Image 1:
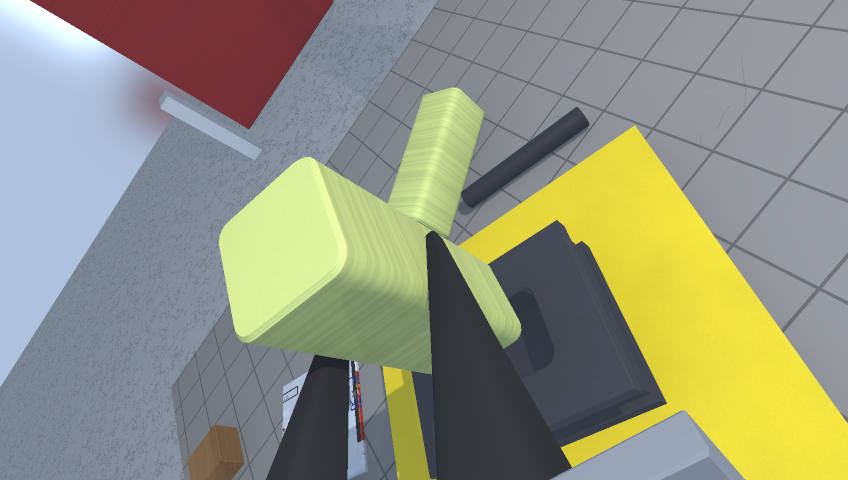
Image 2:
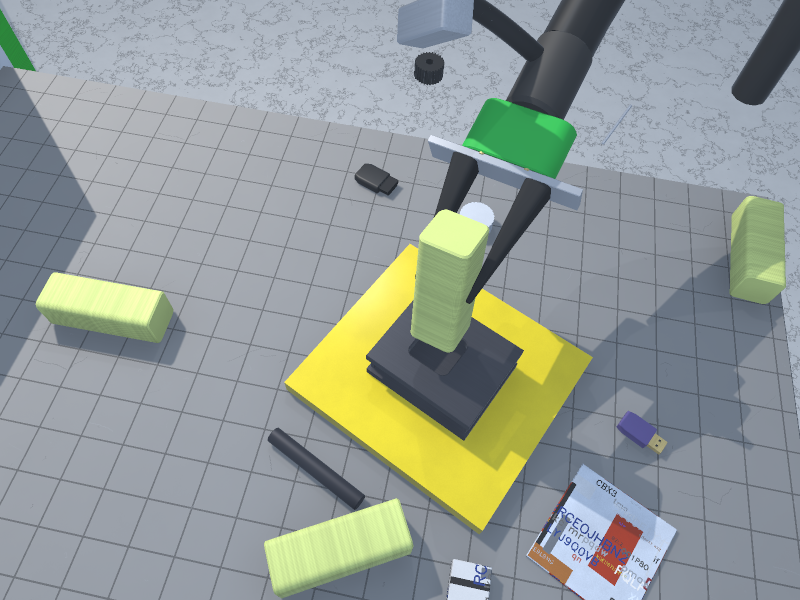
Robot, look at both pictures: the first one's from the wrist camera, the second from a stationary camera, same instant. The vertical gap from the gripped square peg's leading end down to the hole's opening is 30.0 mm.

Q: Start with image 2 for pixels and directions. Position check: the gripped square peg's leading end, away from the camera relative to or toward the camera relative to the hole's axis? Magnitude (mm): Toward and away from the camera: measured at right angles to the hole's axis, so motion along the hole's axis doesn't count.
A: Away, 0.8 mm
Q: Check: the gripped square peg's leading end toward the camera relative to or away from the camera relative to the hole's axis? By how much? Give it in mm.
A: Away, 0.8 mm
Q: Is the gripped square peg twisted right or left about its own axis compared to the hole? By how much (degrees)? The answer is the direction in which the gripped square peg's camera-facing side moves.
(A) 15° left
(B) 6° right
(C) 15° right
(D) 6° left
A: B
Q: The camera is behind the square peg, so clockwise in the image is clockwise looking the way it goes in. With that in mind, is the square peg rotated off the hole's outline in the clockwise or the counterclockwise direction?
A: It's rotated off in the counterclockwise direction.
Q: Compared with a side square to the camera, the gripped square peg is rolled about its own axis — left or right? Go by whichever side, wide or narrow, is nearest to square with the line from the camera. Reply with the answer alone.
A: Left
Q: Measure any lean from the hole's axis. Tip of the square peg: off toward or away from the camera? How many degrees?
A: Toward, 11°
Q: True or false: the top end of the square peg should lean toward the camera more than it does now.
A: True
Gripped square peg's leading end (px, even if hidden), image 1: [468, 318]
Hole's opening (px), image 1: [506, 339]
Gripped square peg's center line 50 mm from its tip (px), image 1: [393, 290]
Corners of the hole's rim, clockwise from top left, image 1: [465, 322], [528, 284], [556, 360], [484, 396]
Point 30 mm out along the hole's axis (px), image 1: [464, 320]
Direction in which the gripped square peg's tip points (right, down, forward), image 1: [0.53, 0.31, 0.79]
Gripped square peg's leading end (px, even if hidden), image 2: [440, 329]
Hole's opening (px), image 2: [438, 347]
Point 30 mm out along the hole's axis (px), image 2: [442, 330]
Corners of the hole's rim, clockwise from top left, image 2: [432, 319], [470, 343], [444, 377], [406, 351]
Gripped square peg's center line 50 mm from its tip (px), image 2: [447, 283]
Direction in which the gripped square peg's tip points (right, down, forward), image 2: [-0.04, 0.66, 0.75]
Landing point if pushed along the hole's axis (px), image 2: [436, 346]
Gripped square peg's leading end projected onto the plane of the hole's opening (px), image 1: [510, 337]
